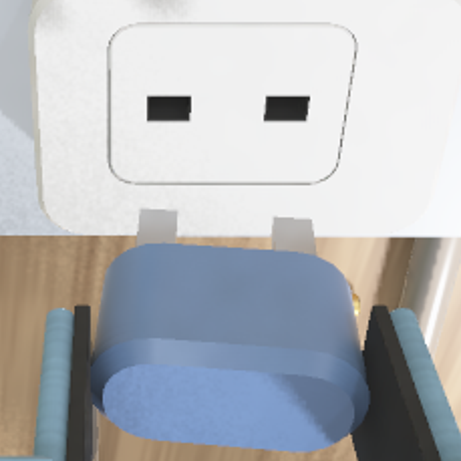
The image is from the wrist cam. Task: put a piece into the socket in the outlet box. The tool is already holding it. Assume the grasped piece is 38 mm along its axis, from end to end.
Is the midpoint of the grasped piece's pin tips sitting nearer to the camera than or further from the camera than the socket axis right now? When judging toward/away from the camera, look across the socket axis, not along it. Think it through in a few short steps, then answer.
Leading end at [224, 220], socket at [227, 108]
Gap along the axis ≈ 24.0 mm
Pushed straight in, it lands at [211, 137]
Its miss has a component of 25.9 px further from the camera
Scale that way ≈ 4.35 px/mm
Offset = 25.9 / 4.35 = 6.0 mm
Answer: further
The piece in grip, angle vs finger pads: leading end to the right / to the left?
right
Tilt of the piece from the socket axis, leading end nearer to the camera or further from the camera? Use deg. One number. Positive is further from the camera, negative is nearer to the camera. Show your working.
Leading end at [224, 220]
30 mm back along its center line: [226, 363]
If it were straight, that would be at [247, 365]
The difference has a component of 4.1 px nearer to the camera
At about 4.97 px/mm, that's 4.1 / 4.97 = 0.8 mm
Its back end leans asin(0.8 / 30) = 2° that way, so its leading end points further from the camera
Answer: 2
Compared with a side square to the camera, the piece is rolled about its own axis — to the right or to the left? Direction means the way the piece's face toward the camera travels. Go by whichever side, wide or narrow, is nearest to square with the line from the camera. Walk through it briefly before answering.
Across its leading end, its midline runs from [140, 215] to [310, 226]
Square to the camera, that would run from [140, 220] to [310, 221]
So it's rolled about 4° to the right
Answer: right
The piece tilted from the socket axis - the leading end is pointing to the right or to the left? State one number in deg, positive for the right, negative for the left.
5
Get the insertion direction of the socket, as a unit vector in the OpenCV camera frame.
[0.00, -0.51, 0.86]
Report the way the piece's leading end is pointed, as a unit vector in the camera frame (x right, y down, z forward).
[0.10, -0.50, 0.86]
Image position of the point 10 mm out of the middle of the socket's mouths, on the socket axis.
[233, 139]
